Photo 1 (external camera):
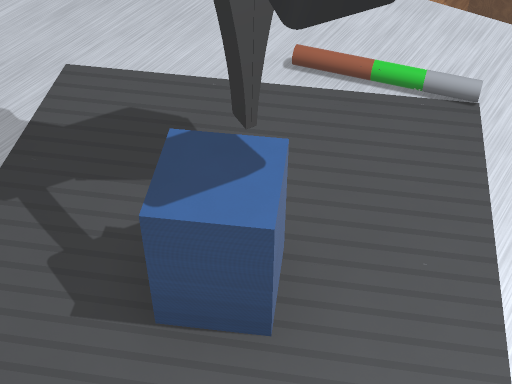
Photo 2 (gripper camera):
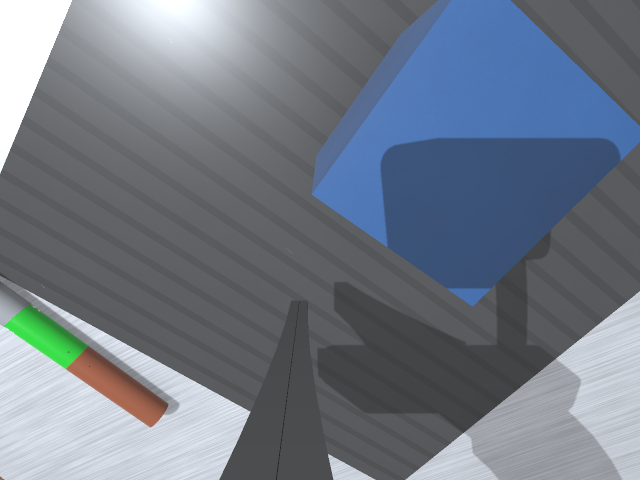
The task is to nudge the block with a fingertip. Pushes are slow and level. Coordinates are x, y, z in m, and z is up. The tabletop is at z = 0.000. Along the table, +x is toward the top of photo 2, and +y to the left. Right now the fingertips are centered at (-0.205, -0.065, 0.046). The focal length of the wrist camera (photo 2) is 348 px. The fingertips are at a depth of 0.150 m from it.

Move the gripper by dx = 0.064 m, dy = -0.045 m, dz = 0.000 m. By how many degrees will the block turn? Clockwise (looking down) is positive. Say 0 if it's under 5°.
0

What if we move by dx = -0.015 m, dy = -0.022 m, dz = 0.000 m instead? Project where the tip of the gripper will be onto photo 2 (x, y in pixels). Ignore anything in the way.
(349, 345)

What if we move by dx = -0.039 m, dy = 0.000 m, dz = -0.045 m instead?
(306, 329)
